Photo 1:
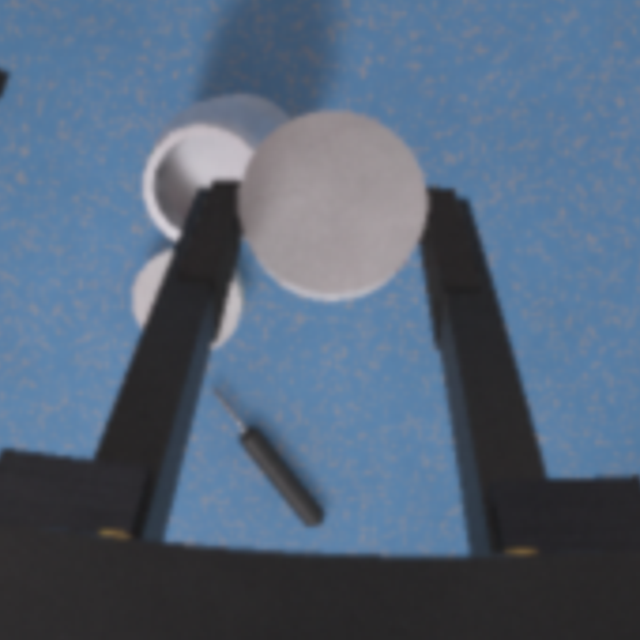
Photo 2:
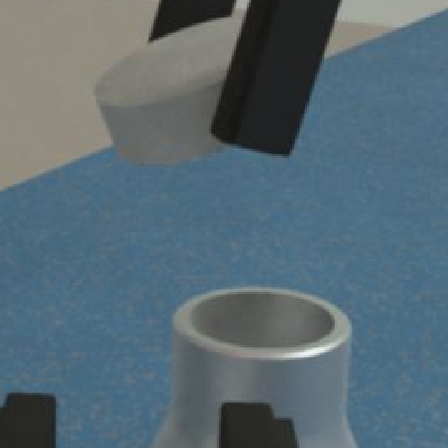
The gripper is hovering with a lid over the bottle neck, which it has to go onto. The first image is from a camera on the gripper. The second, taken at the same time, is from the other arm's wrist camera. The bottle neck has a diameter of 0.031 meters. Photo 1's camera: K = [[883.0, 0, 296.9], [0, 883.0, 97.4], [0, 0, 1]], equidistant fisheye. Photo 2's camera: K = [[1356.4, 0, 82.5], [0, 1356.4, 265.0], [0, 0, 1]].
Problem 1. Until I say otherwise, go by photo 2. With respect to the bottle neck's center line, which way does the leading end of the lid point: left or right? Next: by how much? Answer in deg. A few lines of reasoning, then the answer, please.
Leading end at [208, 117]
10 mm back along its center line: [191, 69]
If it were straight, that would be at [210, 65]
The difference has a component of 18.1 px left
At about 5.4 px/mm, that's 18.1 / 5.4 = 3.4 mm
Its rear end leans asin(3.4 / 10) = 20° that way, so its leading end points right
So: Right, 20 degrees

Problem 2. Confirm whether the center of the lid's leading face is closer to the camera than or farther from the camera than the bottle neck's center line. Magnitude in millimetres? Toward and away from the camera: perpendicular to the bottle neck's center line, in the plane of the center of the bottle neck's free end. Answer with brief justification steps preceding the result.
Leading end at [208, 117], bottle neck at [261, 318]
Gap along the axis ≈ 28.2 mm
Pushed straight on, it lands at [204, 257]
Its miss has a component of 58.9 px farther from the camera
Scale that way ≈ 1.99 px/mm
Offset = 58.9 / 1.99 = 29.6 mm
So: Farther, 29.6 mm

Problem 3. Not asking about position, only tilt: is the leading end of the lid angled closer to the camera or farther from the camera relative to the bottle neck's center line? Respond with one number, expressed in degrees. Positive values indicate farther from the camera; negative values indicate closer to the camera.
8
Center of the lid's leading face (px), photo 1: [332, 213]
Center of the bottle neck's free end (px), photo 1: [203, 187]
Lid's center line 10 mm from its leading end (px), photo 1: [332, 202]
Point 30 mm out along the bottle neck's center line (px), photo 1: [182, 205]
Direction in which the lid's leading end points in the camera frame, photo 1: [0.03, 0.33, 0.94]
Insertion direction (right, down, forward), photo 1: [0.04, -0.03, 1.00]
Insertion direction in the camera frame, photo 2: [0.01, 0.93, 0.36]
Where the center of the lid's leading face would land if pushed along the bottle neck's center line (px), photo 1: [332, 194]

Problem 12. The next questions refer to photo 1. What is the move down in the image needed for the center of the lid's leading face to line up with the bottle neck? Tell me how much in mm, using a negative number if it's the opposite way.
-1.5

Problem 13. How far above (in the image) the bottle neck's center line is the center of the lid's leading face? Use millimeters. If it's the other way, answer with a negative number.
-1.5
